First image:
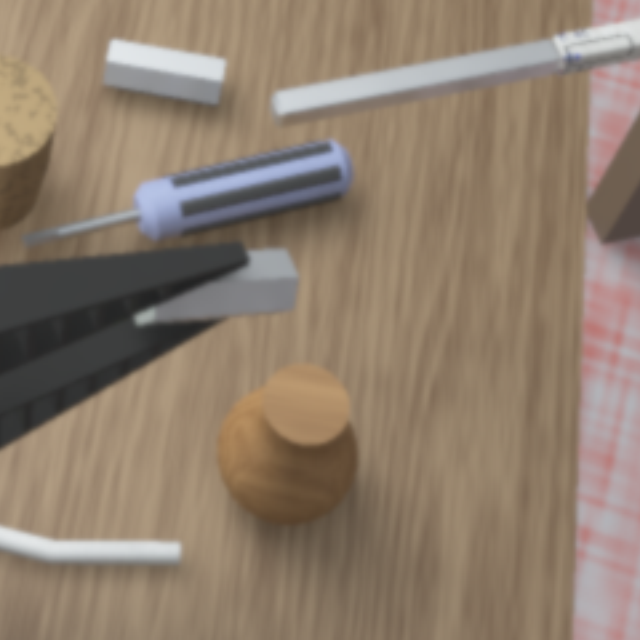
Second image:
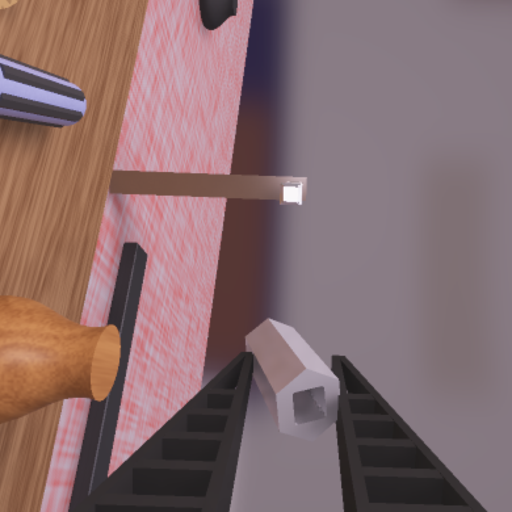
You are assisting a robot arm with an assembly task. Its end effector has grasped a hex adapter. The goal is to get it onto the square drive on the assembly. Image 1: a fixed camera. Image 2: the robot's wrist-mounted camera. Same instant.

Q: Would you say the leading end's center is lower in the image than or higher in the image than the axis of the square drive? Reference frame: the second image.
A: Lower
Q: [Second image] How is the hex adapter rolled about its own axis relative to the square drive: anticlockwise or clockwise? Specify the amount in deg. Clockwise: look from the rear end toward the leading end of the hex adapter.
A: Anticlockwise, 8°
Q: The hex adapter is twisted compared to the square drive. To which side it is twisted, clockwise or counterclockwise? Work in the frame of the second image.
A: Counterclockwise
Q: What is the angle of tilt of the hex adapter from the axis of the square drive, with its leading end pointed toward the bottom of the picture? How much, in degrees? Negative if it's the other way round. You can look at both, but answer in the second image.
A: -1
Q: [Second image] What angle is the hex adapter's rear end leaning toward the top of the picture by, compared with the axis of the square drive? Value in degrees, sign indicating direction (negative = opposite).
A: -1
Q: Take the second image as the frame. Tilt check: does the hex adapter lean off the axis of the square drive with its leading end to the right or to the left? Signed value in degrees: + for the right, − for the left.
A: -17
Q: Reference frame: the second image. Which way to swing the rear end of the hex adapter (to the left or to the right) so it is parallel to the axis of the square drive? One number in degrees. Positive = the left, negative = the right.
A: 17
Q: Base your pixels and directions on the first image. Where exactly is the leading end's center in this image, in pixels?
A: (282, 281)
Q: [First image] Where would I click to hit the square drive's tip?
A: (273, 110)
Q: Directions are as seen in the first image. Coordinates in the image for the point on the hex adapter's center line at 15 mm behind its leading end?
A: (221, 285)
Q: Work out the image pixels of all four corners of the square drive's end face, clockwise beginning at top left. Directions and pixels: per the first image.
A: (271, 95), (278, 113), (275, 126), (268, 107)
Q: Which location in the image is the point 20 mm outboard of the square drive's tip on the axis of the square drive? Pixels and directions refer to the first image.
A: (189, 127)
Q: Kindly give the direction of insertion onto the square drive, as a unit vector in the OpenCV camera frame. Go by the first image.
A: [0.97, -0.19, 0.14]
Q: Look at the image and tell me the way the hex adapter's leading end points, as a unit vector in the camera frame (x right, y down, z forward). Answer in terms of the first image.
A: [0.92, -0.03, 0.38]
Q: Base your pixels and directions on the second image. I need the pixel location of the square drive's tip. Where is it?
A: (290, 194)
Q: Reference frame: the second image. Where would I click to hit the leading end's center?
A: (270, 345)
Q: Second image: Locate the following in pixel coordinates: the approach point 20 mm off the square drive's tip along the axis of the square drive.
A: (289, 196)
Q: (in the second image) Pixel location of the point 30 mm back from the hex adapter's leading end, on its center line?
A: (303, 395)
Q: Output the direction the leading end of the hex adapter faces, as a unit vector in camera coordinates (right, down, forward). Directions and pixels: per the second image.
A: [-0.30, -0.05, 0.95]
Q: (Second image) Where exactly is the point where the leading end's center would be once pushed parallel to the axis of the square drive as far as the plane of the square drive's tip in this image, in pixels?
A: (272, 332)
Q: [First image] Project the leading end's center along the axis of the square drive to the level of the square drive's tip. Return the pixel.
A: (327, 271)
